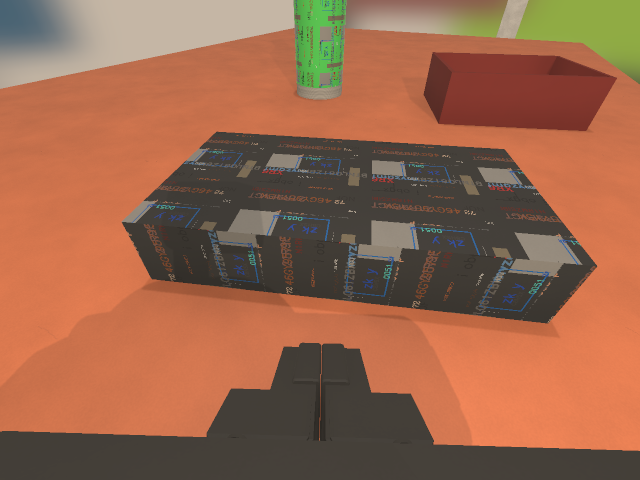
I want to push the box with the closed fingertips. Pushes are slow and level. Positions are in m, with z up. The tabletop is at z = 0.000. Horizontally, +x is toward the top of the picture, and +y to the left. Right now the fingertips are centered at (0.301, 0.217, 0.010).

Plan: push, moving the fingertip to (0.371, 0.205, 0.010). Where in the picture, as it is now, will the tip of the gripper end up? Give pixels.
(342, 250)

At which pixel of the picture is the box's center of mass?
(347, 207)

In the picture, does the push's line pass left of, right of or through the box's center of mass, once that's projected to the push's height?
Through it

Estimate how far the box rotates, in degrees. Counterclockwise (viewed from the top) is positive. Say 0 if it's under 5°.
0

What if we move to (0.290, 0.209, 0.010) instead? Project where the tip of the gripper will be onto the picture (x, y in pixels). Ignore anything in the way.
(343, 399)
